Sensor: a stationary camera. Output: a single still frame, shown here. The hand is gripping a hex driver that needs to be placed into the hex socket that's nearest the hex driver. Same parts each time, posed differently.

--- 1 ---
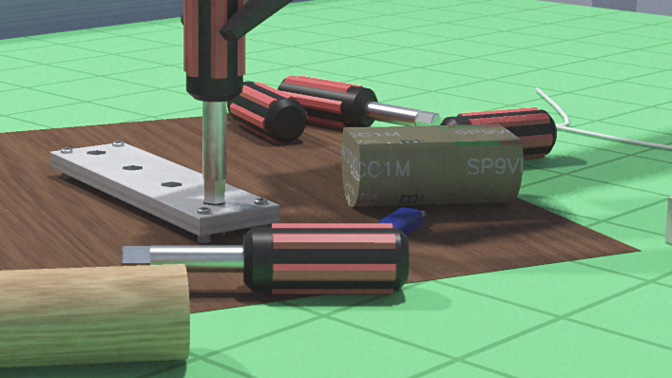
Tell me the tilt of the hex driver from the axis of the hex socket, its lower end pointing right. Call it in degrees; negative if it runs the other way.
0
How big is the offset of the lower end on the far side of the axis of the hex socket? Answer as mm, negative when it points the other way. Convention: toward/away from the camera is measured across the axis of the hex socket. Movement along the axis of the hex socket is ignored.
0
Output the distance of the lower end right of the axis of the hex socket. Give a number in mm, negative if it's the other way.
0
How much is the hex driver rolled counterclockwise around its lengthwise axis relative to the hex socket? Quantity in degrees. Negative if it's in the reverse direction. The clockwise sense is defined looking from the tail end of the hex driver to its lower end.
0
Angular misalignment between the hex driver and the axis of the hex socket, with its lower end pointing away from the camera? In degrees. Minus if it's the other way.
0
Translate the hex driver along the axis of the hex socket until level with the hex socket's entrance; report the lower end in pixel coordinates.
(214, 202)
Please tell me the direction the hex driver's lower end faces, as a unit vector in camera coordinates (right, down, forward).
[-0.01, 0.97, 0.25]
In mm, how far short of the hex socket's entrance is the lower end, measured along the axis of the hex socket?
0 mm

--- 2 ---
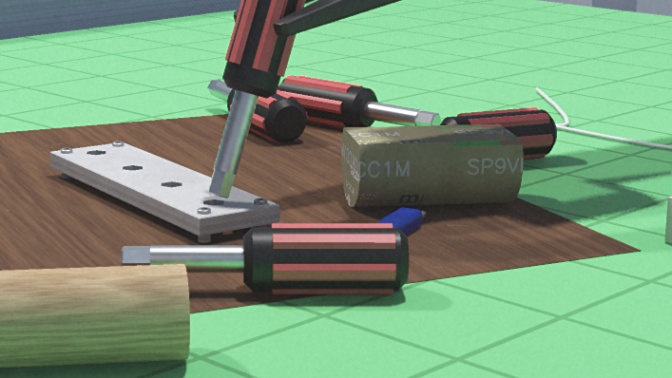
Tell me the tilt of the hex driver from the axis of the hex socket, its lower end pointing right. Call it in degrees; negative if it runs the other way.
-16
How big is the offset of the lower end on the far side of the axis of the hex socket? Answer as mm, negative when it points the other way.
-1
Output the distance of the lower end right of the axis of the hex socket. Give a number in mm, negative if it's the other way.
+1
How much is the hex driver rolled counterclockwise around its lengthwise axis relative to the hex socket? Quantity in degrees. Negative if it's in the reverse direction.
0
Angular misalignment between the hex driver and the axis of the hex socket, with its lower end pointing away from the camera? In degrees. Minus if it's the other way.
-10
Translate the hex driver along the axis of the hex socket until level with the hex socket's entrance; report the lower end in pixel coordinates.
(218, 203)
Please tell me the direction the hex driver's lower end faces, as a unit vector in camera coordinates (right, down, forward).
[-0.28, 0.96, 0.06]
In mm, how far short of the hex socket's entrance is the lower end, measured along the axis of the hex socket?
3 mm

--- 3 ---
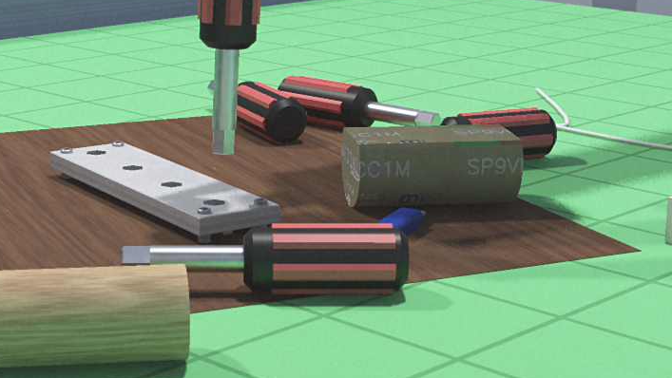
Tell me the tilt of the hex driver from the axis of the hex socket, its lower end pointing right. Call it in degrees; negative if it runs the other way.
-2
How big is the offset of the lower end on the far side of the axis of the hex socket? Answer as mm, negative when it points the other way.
+2
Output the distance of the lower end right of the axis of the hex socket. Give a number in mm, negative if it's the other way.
+3
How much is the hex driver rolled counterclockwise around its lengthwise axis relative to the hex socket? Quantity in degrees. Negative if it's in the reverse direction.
0
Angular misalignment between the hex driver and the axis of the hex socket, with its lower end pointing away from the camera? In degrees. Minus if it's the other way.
-2
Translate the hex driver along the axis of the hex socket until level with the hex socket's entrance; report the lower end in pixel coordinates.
(222, 201)
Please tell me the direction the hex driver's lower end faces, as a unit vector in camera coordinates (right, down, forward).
[-0.05, 0.97, 0.22]
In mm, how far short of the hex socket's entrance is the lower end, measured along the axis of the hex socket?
20 mm

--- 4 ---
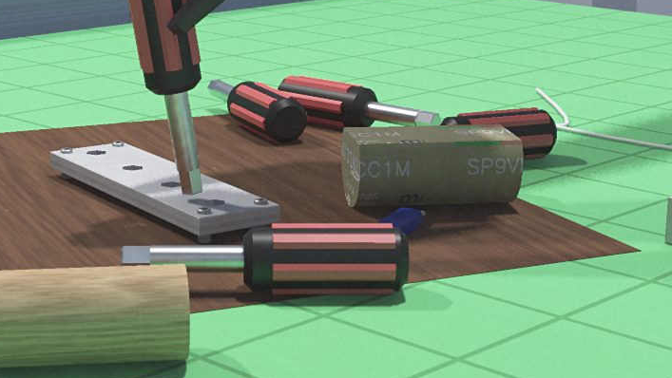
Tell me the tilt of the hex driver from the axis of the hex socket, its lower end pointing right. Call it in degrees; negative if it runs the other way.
+9
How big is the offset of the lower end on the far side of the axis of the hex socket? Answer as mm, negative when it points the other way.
+3
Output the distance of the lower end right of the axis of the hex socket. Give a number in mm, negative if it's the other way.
-9
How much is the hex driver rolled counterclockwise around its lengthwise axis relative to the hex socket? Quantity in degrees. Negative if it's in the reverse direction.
0
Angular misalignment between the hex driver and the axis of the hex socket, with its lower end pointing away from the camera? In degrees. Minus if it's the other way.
+1
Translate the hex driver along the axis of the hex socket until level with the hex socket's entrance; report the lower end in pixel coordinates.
(192, 200)
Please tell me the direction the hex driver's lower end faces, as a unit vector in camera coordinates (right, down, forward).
[0.15, 0.95, 0.27]
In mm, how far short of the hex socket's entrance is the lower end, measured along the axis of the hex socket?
3 mm

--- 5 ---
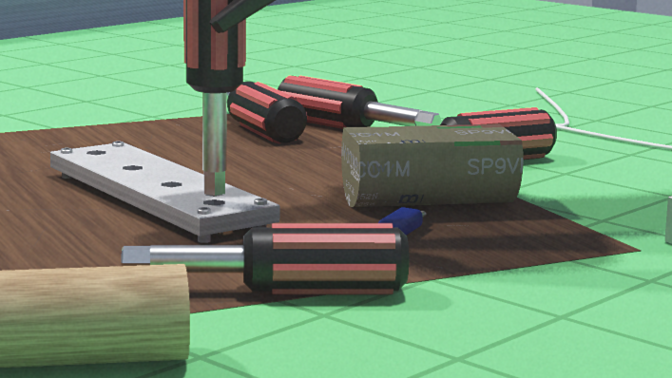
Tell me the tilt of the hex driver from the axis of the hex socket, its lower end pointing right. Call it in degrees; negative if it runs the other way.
0
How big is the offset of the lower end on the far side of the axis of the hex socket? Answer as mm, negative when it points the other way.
0
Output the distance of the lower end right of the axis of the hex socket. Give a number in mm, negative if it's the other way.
0
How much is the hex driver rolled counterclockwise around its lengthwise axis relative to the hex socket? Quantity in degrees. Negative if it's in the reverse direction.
0
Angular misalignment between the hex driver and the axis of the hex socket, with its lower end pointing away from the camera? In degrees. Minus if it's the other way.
0
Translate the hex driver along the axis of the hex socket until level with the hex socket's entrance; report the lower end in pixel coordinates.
(214, 202)
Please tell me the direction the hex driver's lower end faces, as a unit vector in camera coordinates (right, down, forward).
[-0.01, 0.97, 0.25]
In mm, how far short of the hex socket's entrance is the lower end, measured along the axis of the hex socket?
4 mm

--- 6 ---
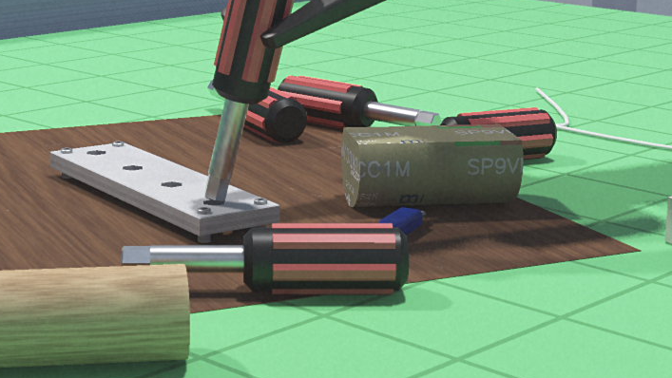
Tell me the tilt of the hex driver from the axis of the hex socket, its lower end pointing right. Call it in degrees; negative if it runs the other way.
-13
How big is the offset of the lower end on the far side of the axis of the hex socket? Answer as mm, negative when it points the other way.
0
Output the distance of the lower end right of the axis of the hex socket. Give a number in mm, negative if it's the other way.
0
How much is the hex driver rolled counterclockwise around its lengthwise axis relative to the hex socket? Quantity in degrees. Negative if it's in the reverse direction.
+2
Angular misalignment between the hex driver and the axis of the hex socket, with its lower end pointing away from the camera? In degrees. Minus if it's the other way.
+3
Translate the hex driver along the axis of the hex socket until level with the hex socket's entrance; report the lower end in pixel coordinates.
(214, 202)
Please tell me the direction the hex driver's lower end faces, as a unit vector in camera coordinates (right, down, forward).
[-0.23, 0.93, 0.28]
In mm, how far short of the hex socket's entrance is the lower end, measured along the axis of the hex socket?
2 mm

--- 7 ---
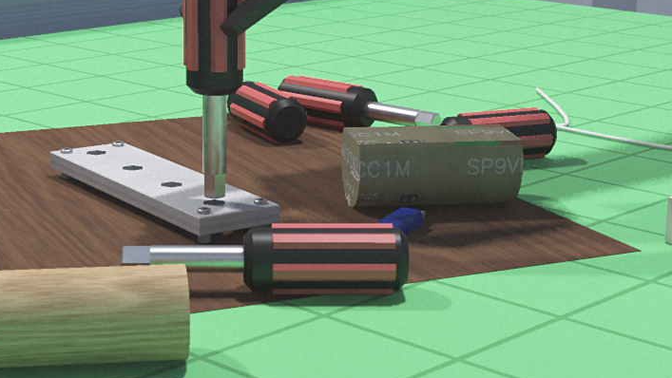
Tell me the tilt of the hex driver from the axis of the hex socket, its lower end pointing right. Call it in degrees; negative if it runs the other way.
0
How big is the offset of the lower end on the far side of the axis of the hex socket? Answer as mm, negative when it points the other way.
0
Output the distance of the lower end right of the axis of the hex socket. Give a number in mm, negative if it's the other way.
0
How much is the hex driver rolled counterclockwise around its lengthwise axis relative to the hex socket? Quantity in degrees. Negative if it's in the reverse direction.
0
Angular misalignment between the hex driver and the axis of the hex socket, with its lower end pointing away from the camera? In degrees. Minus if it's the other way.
0
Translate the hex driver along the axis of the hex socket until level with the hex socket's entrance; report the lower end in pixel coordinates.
(214, 202)
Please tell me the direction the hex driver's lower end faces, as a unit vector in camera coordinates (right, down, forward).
[-0.01, 0.97, 0.25]
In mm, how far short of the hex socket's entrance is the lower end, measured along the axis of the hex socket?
3 mm

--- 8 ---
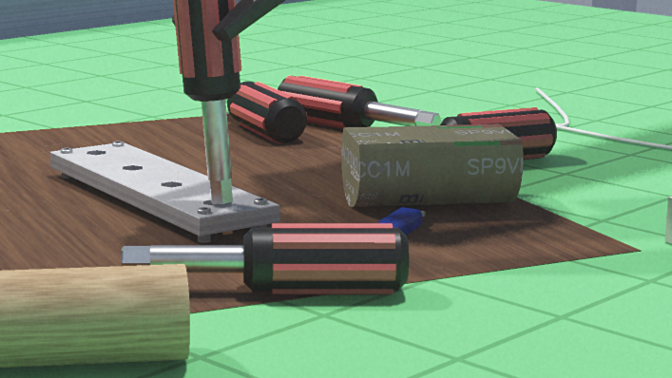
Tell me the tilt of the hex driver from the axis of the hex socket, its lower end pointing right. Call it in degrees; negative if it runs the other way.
+5
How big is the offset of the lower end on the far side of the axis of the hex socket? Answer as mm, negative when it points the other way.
-4
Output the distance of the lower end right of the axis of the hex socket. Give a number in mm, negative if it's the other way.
+3
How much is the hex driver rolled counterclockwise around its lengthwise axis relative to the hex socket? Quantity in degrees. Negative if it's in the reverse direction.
+2
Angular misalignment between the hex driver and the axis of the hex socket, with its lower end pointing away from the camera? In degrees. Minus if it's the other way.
-2
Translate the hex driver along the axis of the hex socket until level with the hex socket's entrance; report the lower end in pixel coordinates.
(222, 205)
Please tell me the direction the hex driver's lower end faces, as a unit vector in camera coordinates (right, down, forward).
[0.08, 0.97, 0.22]
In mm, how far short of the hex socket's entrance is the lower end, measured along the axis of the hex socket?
1 mm
